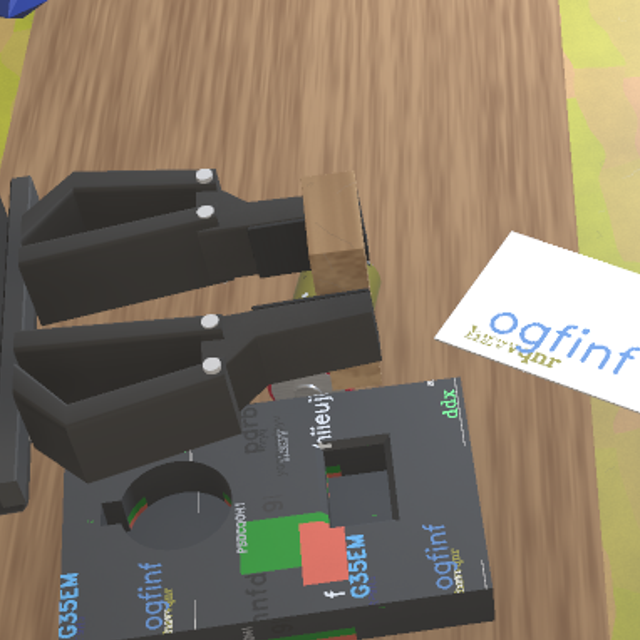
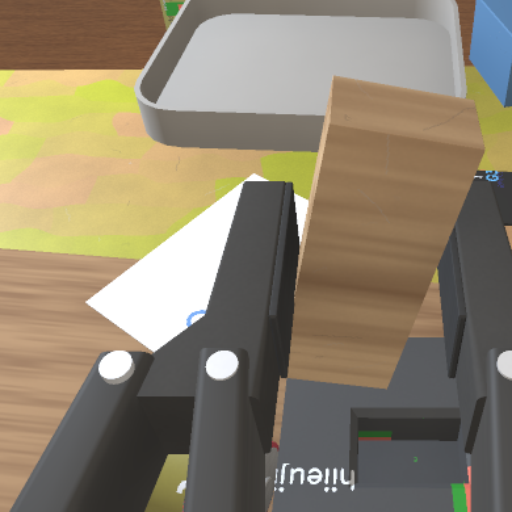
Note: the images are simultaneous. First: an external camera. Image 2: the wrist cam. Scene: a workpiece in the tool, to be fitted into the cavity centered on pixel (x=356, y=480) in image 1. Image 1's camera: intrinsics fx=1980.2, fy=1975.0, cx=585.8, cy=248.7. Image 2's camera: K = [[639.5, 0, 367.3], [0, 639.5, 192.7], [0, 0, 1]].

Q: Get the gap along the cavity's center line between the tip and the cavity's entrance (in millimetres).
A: 35 mm

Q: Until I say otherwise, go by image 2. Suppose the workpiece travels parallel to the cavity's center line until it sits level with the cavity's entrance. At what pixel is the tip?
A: (339, 431)

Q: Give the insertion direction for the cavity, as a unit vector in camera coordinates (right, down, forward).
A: [0.00, 0.75, 0.66]

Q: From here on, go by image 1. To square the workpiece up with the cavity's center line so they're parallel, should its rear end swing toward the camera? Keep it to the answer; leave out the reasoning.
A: no

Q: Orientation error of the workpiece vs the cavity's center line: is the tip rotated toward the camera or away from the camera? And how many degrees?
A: away, 11°

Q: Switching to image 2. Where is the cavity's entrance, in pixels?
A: (411, 445)

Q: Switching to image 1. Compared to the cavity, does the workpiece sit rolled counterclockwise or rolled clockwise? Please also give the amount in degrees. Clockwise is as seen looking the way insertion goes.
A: 0°

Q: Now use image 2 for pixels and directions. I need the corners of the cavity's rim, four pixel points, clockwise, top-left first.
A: (357, 414), (462, 414), (470, 480), (356, 479)

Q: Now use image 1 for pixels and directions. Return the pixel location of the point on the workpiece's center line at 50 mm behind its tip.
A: (338, 254)

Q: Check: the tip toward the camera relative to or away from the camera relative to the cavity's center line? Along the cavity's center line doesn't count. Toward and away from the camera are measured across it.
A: away

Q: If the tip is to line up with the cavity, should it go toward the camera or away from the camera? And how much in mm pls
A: toward, 19 mm

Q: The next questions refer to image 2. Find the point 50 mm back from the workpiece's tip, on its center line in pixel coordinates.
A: (380, 200)

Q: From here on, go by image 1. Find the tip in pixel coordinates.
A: (353, 350)

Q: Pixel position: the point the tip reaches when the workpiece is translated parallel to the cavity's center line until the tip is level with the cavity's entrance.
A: (364, 428)

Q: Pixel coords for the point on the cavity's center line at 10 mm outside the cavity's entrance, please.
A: (353, 459)

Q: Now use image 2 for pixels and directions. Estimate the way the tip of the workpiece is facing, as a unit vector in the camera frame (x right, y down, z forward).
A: [-0.20, 0.73, 0.65]

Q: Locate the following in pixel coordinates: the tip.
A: (334, 356)

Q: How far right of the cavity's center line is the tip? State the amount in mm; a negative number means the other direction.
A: -19

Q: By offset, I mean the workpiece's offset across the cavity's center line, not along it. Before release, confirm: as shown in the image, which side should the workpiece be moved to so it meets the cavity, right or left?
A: Right
